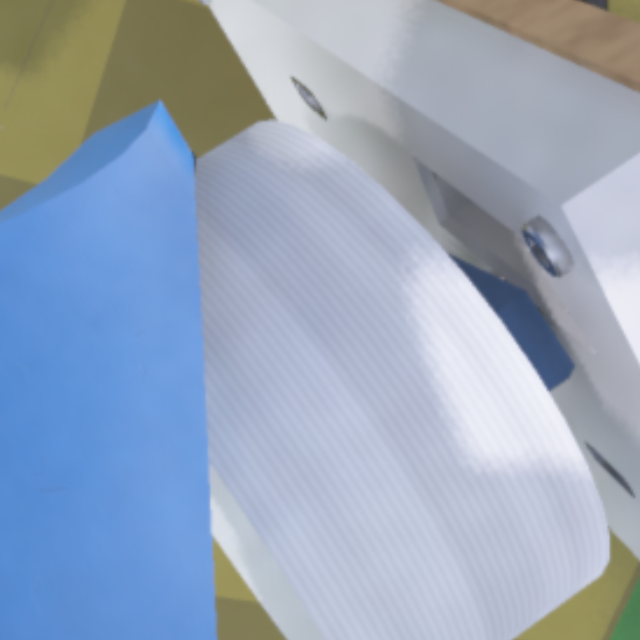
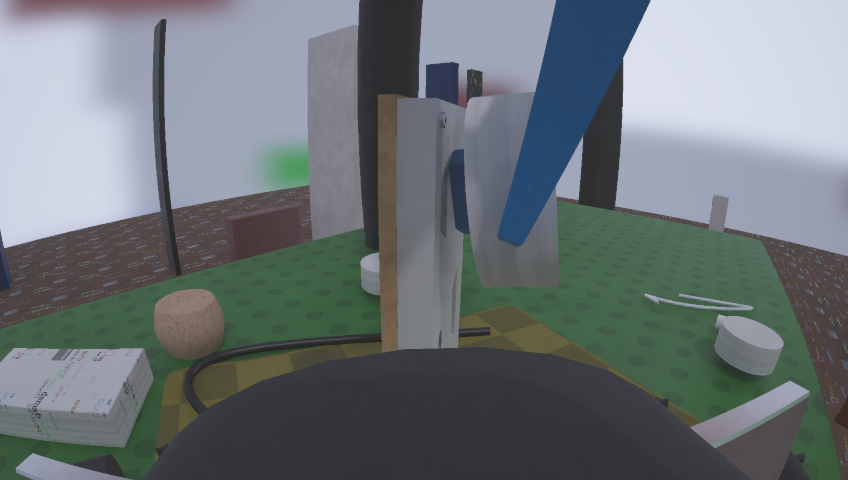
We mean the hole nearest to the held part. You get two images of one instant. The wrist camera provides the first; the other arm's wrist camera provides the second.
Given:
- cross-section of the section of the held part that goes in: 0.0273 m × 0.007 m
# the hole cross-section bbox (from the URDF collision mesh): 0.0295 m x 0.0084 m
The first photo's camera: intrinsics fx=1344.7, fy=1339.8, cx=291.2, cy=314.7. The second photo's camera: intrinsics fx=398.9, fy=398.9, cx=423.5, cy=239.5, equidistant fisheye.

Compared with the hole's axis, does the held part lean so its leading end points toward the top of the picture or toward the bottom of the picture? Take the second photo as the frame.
down

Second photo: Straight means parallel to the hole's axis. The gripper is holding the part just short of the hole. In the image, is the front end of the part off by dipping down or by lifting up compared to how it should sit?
down

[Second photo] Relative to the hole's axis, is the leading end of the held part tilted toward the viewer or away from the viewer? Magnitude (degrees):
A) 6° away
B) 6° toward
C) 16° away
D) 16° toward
A

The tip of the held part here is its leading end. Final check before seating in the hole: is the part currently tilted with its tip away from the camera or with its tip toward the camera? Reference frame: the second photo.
It is tilted with its tip 6° away from the camera.

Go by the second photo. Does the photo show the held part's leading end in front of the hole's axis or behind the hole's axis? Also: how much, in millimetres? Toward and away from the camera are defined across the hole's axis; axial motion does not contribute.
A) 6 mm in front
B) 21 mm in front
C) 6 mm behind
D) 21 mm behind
C

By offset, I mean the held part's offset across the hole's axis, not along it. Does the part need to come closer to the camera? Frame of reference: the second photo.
Yes.

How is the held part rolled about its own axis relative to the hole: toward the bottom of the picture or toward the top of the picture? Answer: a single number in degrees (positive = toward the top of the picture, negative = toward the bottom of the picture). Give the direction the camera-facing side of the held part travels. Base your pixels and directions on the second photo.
-3

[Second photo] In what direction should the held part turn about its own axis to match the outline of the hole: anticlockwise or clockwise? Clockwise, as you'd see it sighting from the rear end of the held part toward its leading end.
clockwise

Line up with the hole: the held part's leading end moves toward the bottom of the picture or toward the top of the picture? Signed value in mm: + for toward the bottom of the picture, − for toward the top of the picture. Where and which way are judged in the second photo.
-1

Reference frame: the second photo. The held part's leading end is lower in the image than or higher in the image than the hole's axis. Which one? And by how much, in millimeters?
1 mm lower

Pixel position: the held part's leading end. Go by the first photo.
(482, 293)

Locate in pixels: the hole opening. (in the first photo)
(485, 238)

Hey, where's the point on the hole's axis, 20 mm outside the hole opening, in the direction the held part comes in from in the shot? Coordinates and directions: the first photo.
(293, 366)

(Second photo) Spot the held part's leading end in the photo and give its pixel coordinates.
(454, 195)

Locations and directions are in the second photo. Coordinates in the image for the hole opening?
(444, 190)

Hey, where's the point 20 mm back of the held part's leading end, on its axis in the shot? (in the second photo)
(519, 191)

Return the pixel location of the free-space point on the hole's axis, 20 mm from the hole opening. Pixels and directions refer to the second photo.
(513, 194)

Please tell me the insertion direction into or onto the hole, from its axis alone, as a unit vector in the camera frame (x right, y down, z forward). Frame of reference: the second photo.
[-0.97, -0.08, 0.21]

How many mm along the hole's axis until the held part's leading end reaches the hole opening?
2 mm

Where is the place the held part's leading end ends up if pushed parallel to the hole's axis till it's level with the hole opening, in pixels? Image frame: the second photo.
(447, 194)

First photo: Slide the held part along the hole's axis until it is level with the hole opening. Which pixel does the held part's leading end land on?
(501, 280)
